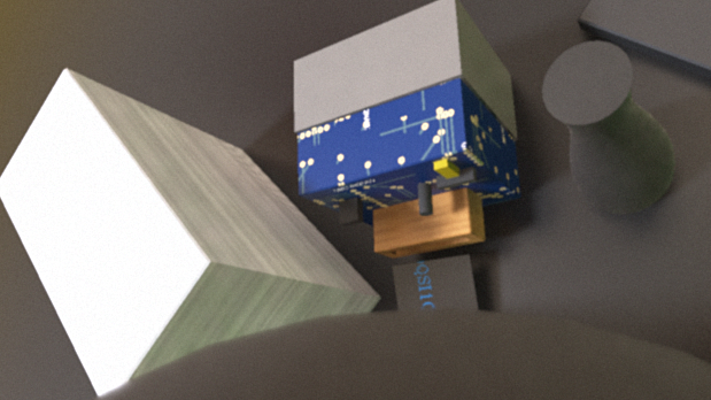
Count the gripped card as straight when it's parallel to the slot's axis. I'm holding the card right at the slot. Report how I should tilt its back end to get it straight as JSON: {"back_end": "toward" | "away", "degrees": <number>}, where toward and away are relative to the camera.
{"back_end": "toward", "degrees": 4.5}
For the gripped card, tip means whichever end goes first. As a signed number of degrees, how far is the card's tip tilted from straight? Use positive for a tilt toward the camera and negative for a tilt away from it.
+4.5°
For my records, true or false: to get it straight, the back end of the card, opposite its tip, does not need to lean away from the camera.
True
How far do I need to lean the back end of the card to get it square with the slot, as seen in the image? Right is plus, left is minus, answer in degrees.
-4.7°
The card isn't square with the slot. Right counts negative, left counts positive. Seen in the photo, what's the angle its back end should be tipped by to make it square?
4.7°
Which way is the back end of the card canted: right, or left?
It's canted right.
